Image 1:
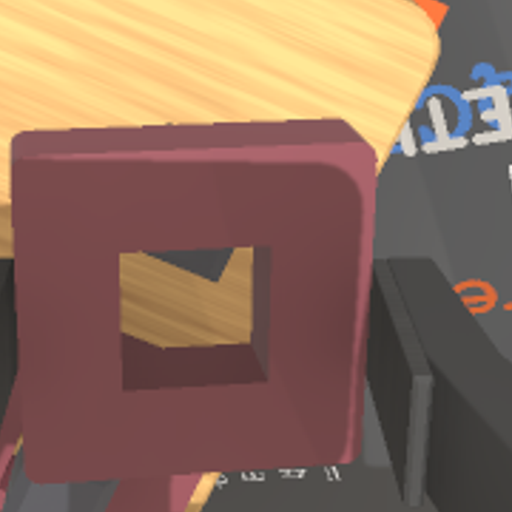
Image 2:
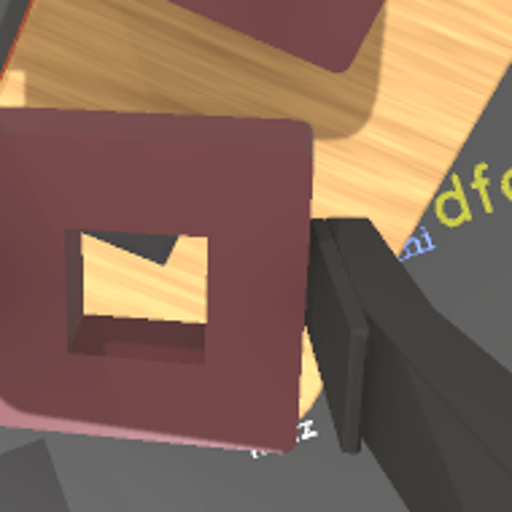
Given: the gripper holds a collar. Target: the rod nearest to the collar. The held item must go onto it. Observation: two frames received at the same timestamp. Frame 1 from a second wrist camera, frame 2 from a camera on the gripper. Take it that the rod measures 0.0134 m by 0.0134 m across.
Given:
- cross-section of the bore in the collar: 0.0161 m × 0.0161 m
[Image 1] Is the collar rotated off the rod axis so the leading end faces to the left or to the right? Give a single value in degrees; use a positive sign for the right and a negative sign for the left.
-8
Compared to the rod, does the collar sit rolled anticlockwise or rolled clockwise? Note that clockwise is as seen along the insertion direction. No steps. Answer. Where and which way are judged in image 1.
Anticlockwise
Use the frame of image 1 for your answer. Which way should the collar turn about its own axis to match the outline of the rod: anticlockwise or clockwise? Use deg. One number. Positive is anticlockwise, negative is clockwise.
-24
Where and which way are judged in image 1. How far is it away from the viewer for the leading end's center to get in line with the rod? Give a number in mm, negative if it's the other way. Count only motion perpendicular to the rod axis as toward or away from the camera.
-1
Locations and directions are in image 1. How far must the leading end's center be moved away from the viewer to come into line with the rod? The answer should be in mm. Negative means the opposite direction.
-1
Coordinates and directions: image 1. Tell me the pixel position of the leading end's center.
(183, 283)
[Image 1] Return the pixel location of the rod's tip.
(191, 226)
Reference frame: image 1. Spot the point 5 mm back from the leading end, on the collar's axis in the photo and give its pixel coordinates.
(189, 300)
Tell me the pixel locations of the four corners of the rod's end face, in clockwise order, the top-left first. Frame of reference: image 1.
(172, 179), (241, 208), (210, 271), (142, 243)
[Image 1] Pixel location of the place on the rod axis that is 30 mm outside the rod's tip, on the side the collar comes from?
(191, 330)
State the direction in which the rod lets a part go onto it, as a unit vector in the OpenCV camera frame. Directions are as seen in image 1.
[0.04, -0.34, 0.94]
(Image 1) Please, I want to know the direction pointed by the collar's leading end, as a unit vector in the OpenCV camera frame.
[-0.11, -0.32, 0.94]
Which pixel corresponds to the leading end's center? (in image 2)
(147, 260)
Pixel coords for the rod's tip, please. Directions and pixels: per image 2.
(140, 213)
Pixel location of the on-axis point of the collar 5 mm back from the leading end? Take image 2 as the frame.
(141, 278)
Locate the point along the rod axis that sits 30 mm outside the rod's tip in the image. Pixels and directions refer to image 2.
(139, 317)
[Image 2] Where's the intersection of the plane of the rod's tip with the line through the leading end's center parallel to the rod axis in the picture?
(147, 209)
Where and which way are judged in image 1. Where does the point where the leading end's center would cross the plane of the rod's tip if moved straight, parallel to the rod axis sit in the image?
(184, 231)
